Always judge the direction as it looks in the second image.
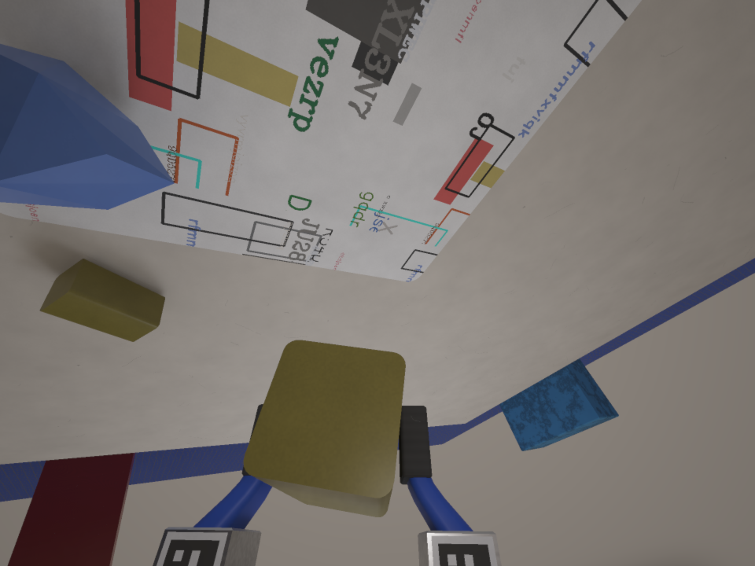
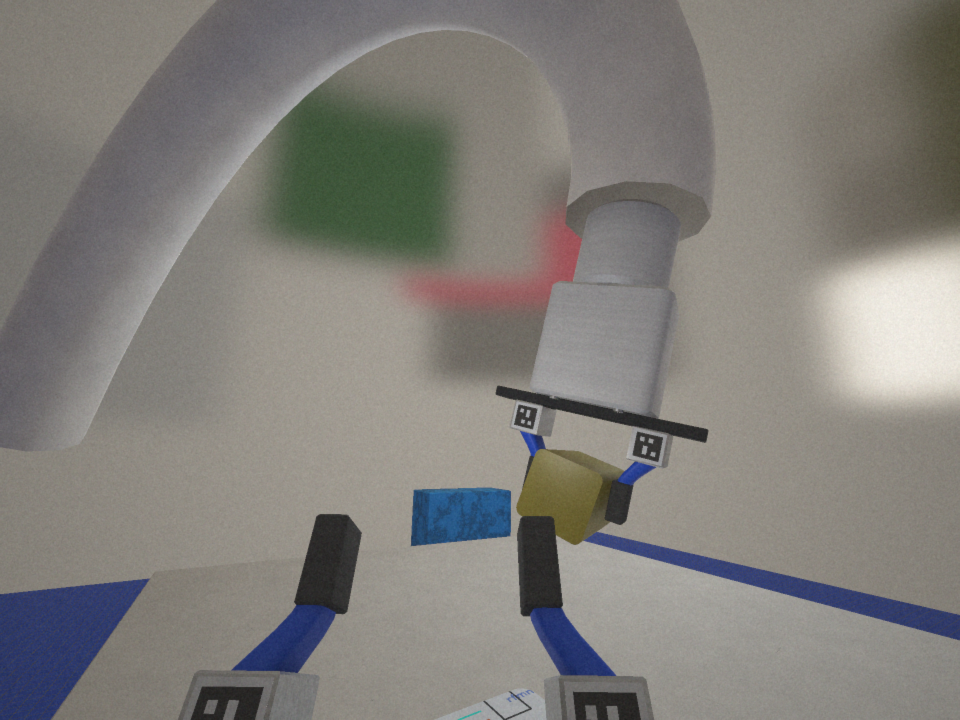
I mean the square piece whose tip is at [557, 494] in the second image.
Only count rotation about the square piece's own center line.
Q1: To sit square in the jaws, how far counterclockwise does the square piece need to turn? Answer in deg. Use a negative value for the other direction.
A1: +8
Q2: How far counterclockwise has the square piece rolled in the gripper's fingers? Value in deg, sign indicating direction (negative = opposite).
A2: -8
